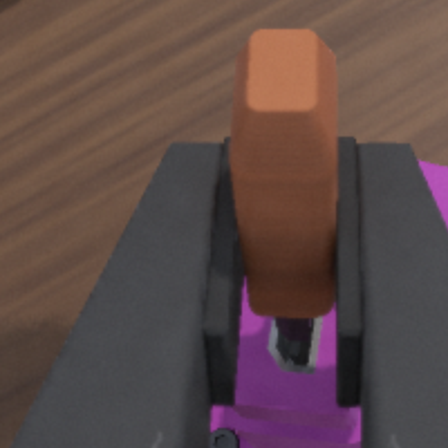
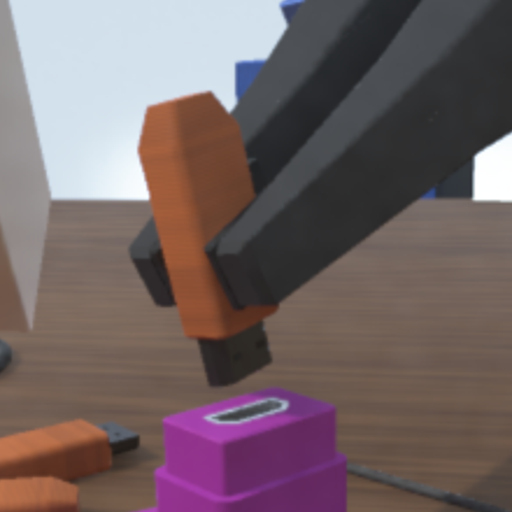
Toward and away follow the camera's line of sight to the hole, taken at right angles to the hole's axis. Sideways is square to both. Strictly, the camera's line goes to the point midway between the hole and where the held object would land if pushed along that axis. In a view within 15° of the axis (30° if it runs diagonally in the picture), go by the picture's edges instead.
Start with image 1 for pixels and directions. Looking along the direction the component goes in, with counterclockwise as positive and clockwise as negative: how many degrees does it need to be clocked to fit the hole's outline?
-9°
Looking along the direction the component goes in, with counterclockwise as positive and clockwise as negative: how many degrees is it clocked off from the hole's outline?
9°
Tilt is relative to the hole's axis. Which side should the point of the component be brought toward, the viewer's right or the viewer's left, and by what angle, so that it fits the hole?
The viewer's right, 11°
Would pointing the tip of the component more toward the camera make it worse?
Yes
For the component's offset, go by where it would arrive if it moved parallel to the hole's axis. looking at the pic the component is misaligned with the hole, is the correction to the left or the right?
to the left
